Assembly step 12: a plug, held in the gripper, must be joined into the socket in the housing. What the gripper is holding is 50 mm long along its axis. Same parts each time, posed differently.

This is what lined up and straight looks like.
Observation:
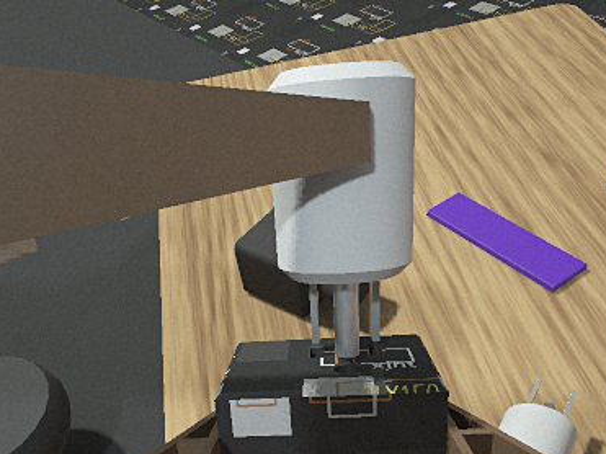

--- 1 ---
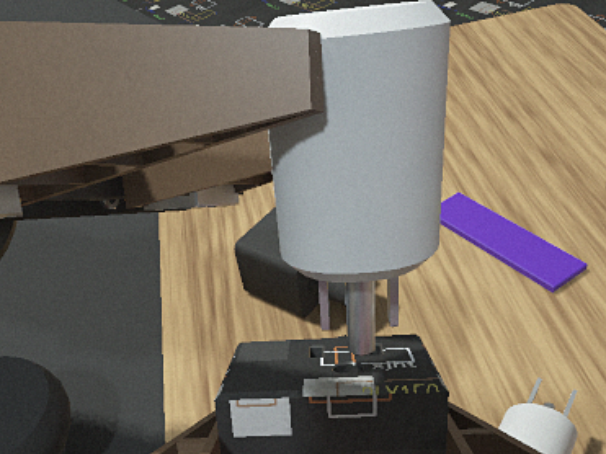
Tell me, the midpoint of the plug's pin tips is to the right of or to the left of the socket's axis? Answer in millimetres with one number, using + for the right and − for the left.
2.7
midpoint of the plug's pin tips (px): (360, 334)
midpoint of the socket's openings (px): (346, 357)
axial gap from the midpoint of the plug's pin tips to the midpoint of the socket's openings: 8.7 mm

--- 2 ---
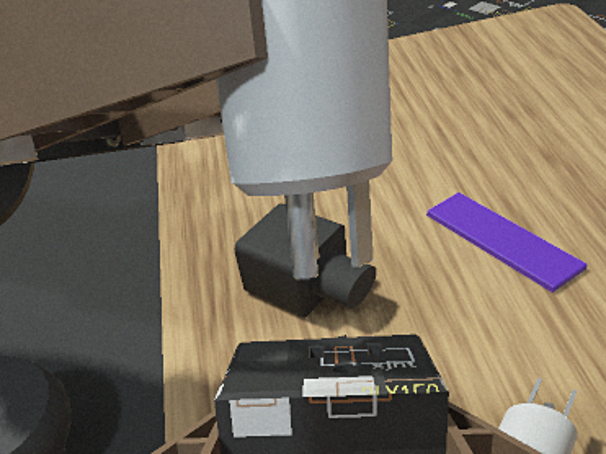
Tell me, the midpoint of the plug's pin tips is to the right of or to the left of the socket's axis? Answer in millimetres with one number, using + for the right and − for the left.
-4.4
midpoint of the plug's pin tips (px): (321, 270)
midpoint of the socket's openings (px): (346, 357)
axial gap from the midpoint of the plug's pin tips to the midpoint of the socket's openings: 18.7 mm

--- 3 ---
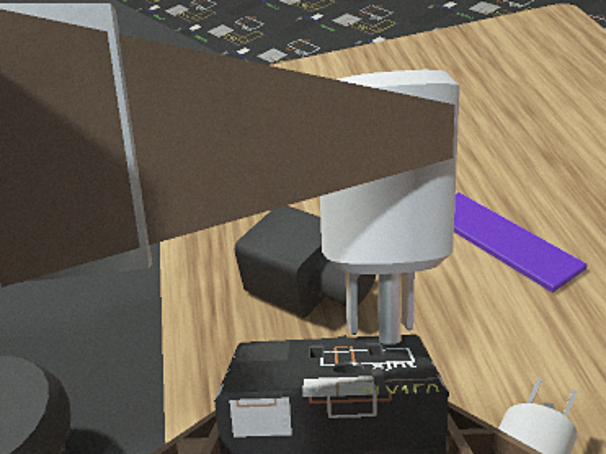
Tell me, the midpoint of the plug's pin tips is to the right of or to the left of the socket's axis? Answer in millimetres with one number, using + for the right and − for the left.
8.1
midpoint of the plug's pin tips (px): (384, 335)
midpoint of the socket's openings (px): (346, 357)
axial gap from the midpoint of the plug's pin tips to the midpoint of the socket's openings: 1.5 mm

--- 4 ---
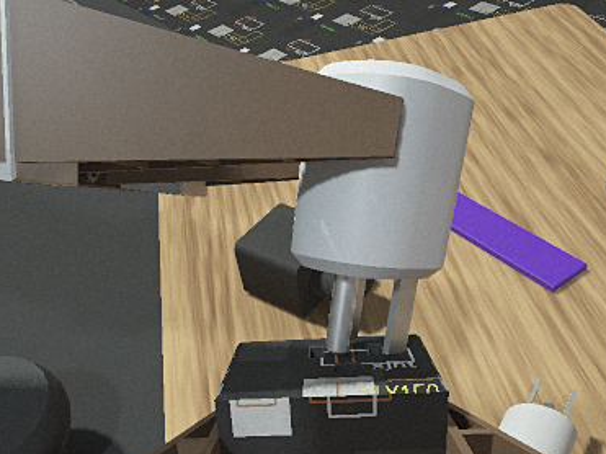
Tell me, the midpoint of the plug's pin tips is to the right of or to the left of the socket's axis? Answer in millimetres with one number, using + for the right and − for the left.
1.7
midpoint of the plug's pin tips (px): (354, 348)
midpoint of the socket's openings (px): (346, 357)
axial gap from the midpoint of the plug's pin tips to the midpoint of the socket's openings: 2.0 mm

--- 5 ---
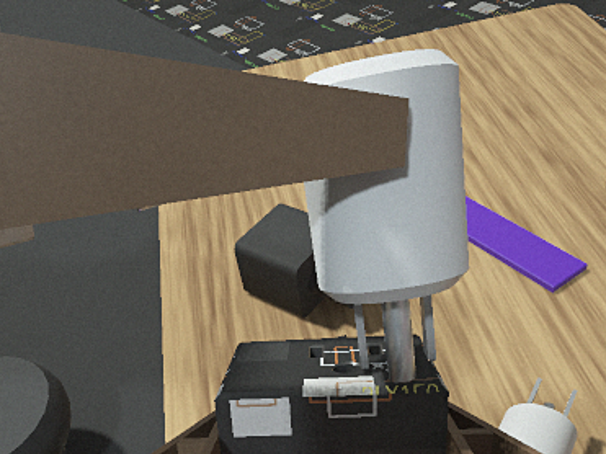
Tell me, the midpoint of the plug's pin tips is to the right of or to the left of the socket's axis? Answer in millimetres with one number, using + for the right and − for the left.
10.4
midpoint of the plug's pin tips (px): (399, 369)
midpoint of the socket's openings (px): (346, 357)
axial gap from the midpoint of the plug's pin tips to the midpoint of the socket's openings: 1.5 mm

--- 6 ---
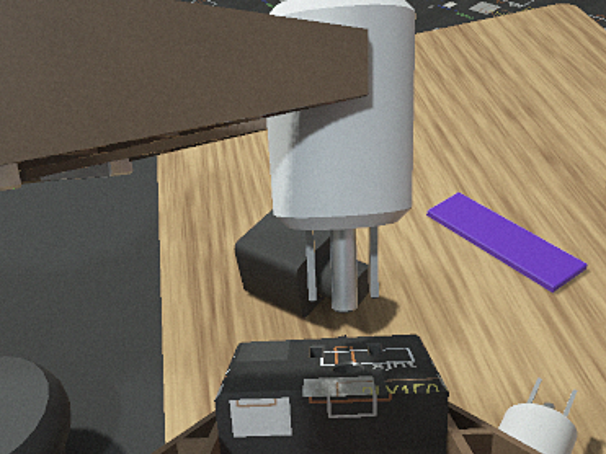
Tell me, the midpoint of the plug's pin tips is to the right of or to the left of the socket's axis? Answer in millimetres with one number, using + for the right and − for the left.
-0.2
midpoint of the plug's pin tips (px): (344, 302)
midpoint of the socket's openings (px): (346, 357)
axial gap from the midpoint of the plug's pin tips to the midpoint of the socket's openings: 11.7 mm

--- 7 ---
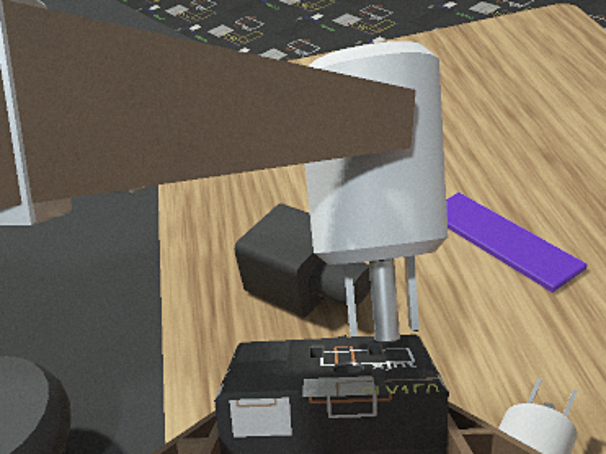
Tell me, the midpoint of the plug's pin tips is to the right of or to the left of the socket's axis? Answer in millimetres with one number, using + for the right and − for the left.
8.1
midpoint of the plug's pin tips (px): (385, 336)
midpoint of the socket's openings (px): (346, 357)
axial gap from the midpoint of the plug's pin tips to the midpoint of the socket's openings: 4.3 mm
